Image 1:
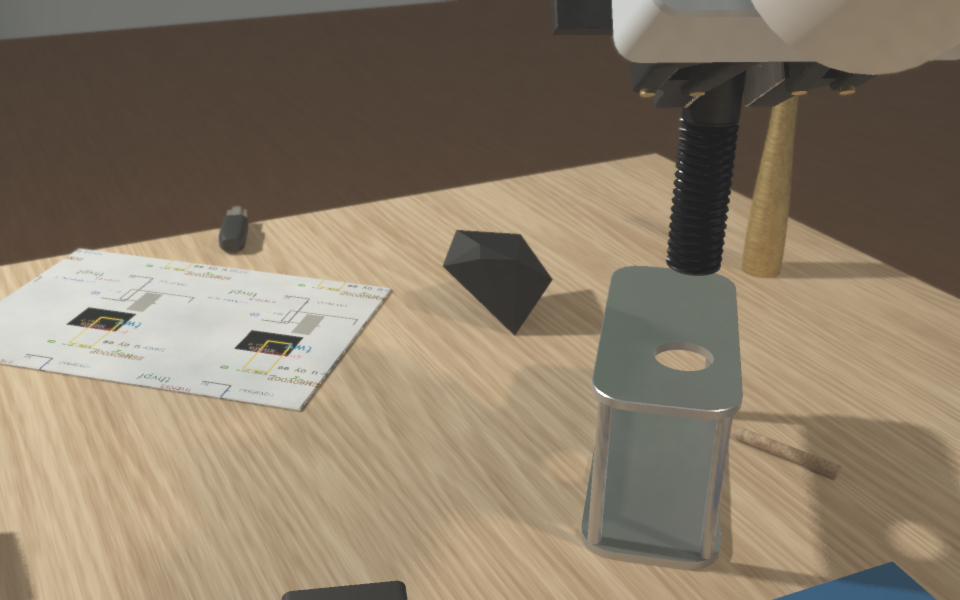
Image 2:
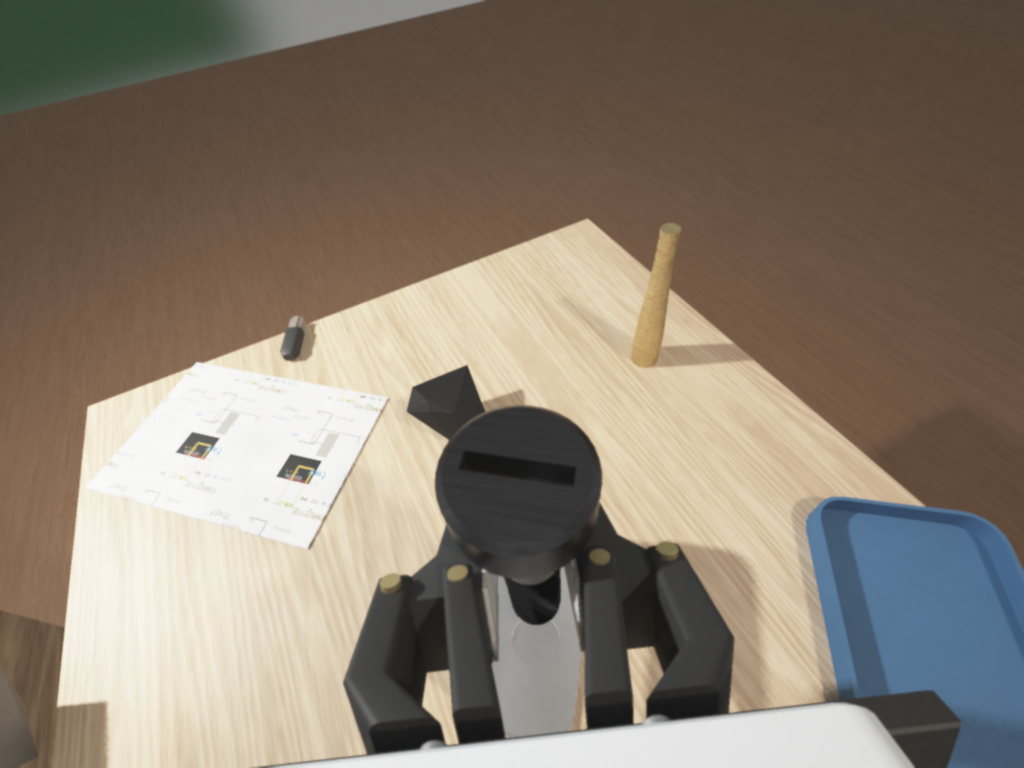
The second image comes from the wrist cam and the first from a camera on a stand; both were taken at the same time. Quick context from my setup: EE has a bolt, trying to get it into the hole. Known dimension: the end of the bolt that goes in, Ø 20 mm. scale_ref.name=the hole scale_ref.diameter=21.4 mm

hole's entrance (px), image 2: (535, 639)
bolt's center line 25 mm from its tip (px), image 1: (700, 199)
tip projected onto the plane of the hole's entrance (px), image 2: (539, 618)
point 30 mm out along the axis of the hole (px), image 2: (532, 624)
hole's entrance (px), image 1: (683, 356)
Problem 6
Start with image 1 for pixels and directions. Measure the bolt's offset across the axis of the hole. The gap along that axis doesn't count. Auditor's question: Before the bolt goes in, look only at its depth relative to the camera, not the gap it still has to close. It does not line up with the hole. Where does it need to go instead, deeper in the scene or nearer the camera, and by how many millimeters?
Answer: Nearer the camera, 9 mm
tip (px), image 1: (693, 265)
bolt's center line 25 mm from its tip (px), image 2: (533, 580)
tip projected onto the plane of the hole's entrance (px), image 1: (684, 344)
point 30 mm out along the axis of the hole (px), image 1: (692, 281)
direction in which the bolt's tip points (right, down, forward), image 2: [0.08, 0.63, 0.78]
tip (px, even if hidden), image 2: (536, 599)
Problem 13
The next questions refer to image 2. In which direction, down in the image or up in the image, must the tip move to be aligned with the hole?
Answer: down
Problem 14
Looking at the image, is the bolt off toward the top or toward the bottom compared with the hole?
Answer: It's off toward the top of the image.
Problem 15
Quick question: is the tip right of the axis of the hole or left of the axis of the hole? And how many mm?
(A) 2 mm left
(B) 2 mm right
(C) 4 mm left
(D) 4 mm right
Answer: B
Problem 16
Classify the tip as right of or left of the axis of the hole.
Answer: right
